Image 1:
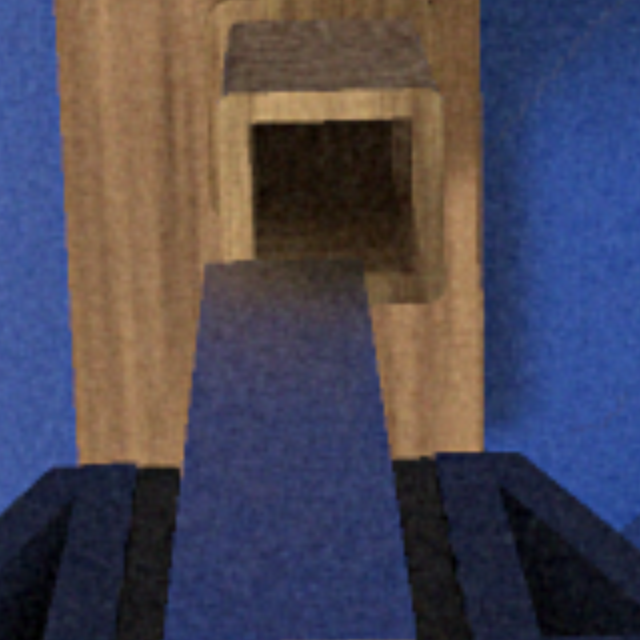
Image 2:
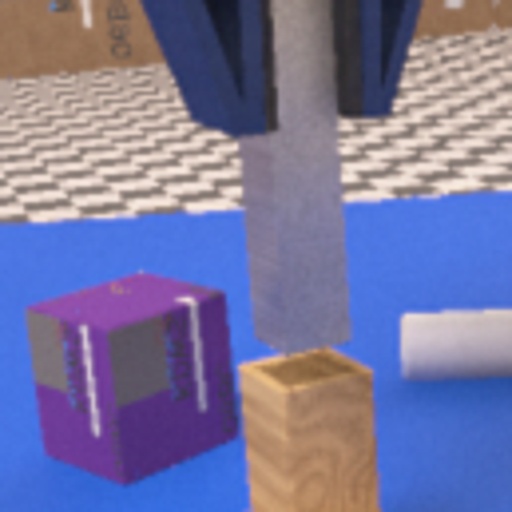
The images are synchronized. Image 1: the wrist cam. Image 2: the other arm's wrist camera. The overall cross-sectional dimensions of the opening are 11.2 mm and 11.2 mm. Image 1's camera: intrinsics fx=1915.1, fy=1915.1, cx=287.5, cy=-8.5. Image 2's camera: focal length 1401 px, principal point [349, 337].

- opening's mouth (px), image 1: [332, 199]
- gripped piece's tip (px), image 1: [285, 333]
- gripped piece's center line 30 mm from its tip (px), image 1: [289, 540]
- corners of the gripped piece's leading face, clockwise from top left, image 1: [205, 260], [362, 256], [365, 404], [210, 408]
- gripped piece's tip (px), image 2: [302, 340]
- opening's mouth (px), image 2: [304, 368]
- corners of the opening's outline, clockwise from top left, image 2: [255, 366], [320, 351], [355, 370], [288, 386]
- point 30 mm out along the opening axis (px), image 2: [290, 172]
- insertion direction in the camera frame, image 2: [0.06, 0.95, 0.31]
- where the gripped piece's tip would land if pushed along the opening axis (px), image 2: [305, 386]
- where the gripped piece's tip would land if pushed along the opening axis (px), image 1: [285, 297]
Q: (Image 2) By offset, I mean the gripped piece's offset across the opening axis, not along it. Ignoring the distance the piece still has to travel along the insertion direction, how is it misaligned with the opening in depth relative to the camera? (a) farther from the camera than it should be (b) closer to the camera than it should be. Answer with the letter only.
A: b
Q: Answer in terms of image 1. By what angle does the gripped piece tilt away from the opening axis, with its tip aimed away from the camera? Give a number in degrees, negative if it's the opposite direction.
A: 0
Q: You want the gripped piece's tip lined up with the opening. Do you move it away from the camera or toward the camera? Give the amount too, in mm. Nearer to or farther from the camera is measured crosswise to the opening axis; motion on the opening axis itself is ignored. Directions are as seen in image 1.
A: toward, 6.9 mm
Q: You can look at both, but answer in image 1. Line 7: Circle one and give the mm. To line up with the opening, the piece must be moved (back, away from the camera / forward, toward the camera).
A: Forward, toward the camera, 6.9 mm
